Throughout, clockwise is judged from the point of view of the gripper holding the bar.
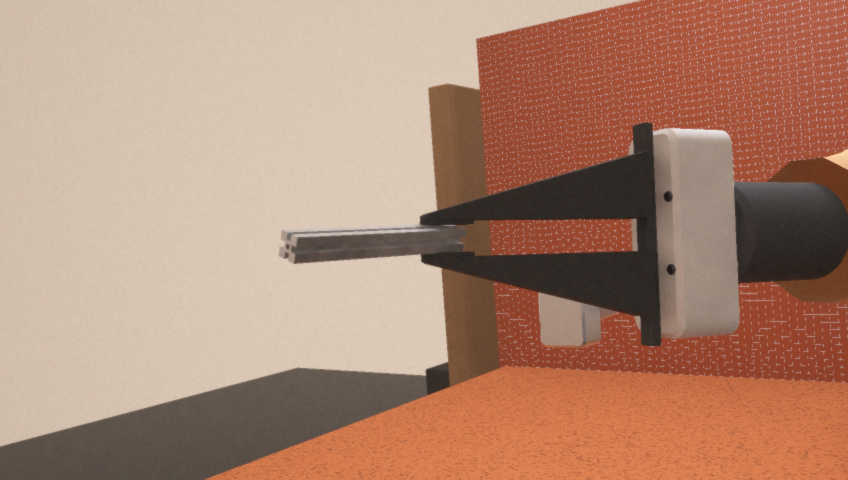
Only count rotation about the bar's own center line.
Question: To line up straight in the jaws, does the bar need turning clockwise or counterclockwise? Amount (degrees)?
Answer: clockwise, 19°

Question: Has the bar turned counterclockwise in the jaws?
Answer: yes
